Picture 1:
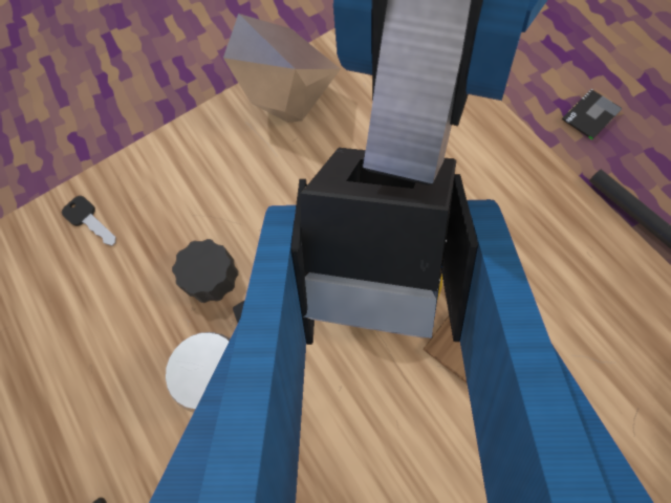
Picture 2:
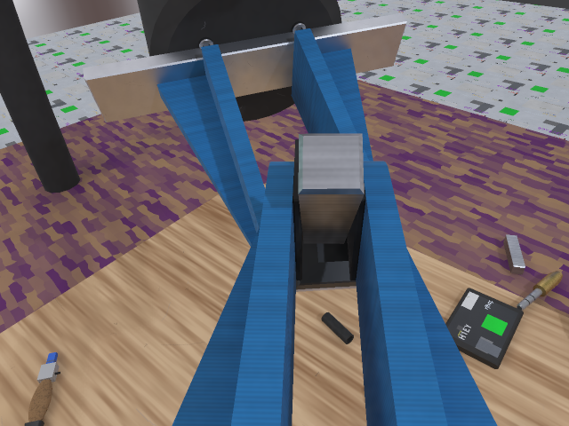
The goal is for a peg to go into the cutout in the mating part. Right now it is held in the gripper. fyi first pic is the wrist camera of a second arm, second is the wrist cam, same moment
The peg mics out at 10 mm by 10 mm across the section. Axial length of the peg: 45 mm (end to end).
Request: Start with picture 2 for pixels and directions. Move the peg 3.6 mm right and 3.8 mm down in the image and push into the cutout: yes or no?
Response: No. Swing the peg's tail end 6° right, pivoting on its tip. Roll it 4° counterclockwise, as seen from its tail end. Then make that move, and slide it straight in.
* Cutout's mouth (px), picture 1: (385, 173)
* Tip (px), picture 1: (404, 168)
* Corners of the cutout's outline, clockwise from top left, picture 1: (360, 159), (421, 165), (413, 188), (345, 181)
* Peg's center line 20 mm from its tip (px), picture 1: (432, 21)
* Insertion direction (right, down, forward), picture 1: [-0.02, 0.87, 0.50]
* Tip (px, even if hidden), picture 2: (323, 224)
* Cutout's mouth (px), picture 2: (336, 241)
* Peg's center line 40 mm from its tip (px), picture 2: (329, 172)
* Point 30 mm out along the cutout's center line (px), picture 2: (361, 212)
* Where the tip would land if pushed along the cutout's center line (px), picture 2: (322, 227)
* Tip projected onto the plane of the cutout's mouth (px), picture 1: (402, 184)
